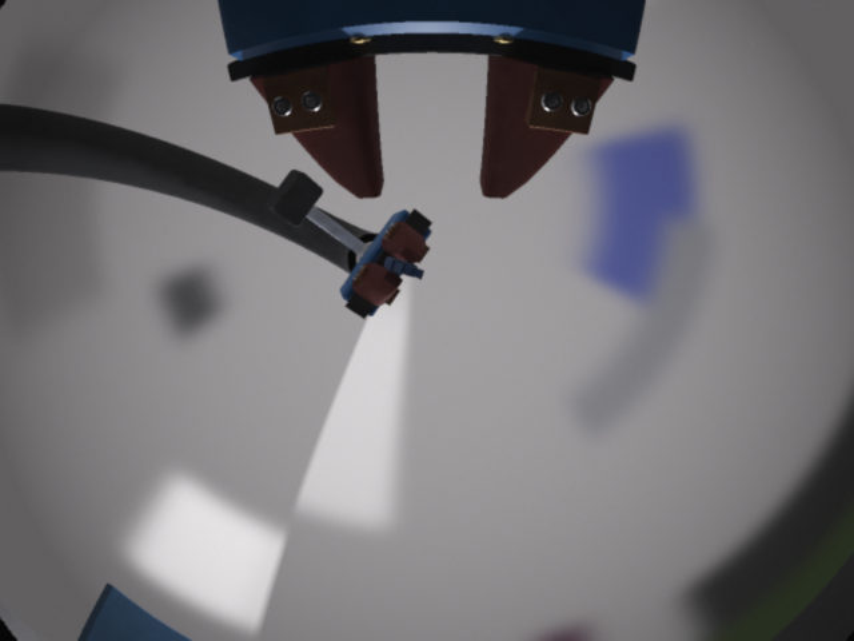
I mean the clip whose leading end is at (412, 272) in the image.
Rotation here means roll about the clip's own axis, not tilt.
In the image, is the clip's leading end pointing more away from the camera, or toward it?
Toward
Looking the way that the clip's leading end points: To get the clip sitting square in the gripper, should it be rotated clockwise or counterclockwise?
Counterclockwise
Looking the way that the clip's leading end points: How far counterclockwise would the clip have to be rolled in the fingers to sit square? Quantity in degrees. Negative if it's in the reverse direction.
19
